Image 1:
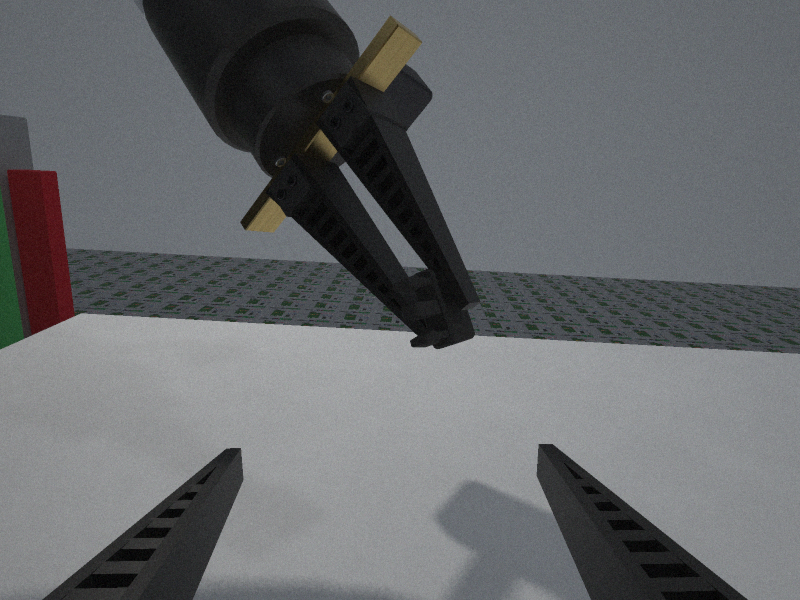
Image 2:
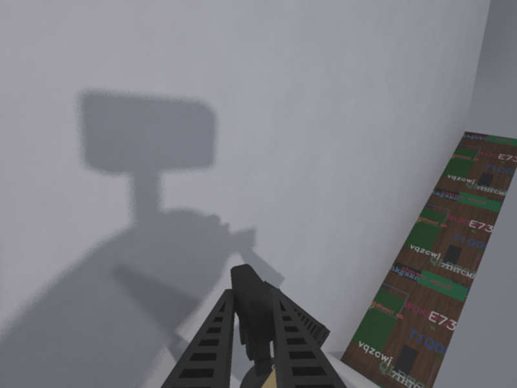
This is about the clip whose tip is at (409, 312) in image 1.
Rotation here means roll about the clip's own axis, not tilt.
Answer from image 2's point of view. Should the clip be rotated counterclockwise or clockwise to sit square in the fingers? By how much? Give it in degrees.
clockwise, 19.8 degrees
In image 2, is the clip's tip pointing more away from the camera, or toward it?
away
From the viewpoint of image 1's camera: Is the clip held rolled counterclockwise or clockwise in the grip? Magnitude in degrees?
clockwise, 19.8 degrees
